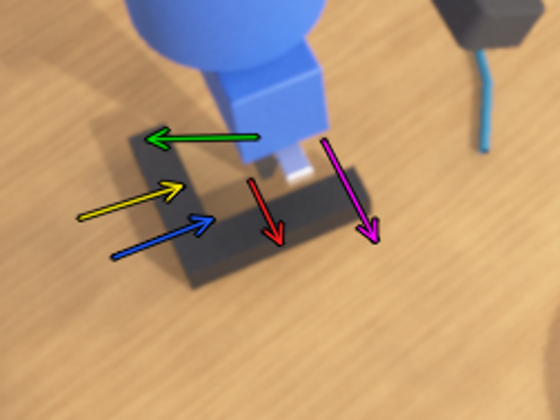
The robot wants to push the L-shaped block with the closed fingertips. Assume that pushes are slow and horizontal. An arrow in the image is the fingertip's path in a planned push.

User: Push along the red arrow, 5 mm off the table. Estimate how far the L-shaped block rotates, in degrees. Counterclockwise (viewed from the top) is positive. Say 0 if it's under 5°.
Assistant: -15
